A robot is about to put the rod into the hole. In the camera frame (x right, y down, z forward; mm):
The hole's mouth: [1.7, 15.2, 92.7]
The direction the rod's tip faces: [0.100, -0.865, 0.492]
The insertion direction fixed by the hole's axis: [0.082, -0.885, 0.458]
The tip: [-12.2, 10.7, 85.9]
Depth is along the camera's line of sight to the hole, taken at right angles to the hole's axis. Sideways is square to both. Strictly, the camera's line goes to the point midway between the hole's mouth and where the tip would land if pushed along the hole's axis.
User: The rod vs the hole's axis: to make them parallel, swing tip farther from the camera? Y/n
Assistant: No
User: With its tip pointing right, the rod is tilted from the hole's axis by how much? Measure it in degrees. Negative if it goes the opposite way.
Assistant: 1
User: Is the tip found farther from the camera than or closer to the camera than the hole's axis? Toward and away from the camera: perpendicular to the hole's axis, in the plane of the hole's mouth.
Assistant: Closer
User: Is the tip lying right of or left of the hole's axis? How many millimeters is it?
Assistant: Left, 15 mm
